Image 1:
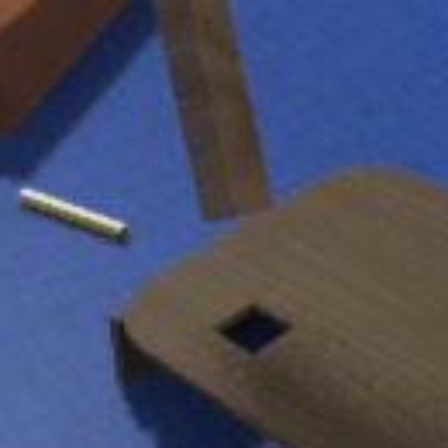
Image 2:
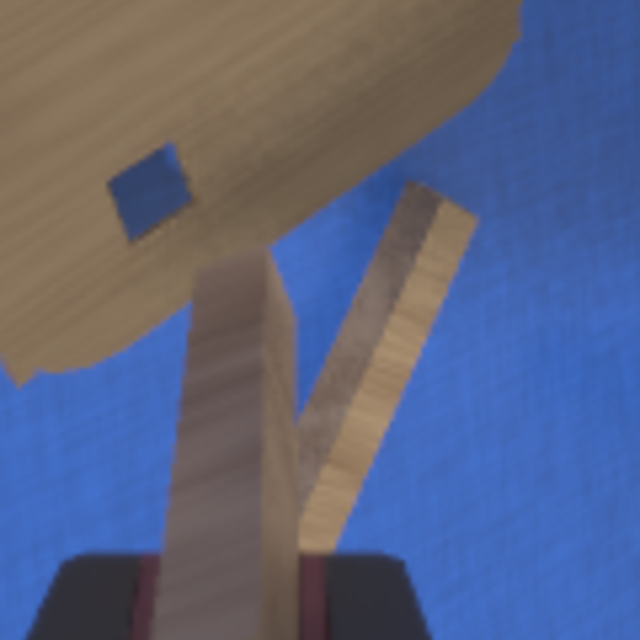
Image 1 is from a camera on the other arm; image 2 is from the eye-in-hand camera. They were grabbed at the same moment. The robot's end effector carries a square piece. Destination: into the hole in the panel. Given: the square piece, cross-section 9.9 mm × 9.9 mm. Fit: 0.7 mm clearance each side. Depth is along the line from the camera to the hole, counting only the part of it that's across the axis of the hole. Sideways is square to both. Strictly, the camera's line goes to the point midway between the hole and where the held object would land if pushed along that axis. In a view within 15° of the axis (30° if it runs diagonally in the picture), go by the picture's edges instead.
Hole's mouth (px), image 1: [253, 327]
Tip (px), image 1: [238, 215]
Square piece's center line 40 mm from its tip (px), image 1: [192, 10]
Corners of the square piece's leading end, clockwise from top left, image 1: [203, 223], [241, 212], [274, 207], [236, 217]
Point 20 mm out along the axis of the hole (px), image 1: [248, 246]
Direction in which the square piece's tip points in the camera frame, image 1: [0.22, 0.98, 0.04]
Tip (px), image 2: [245, 290]
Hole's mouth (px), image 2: [153, 194]
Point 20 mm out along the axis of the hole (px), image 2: [221, 253]
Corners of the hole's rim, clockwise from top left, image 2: [109, 182], [175, 140], [197, 205], [132, 248]
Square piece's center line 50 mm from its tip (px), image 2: [233, 548]
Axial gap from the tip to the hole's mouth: 27 mm
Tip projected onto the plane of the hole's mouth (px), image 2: [149, 204]
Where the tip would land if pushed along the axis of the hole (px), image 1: [246, 327]
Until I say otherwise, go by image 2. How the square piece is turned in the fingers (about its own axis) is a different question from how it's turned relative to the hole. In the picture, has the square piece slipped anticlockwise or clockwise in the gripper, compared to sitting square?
anticlockwise
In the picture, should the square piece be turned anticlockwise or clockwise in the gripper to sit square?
clockwise
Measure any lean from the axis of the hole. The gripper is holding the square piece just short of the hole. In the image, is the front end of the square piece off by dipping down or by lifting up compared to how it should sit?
up
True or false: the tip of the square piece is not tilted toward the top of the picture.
False
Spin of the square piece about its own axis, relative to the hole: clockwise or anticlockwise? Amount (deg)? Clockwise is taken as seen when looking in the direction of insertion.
Anticlockwise, 2 degrees
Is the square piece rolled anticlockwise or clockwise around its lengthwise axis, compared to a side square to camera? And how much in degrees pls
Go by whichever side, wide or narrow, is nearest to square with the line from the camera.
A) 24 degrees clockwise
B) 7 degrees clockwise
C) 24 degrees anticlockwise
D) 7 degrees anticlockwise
C
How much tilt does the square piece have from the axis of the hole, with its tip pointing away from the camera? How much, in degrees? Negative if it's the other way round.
25
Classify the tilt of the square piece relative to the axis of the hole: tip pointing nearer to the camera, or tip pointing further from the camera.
Further
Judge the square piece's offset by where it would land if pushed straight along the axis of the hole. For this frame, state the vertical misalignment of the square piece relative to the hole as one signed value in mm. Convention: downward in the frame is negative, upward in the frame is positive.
-1 mm
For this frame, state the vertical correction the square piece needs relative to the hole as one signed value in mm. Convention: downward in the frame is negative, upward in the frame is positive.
+1 mm
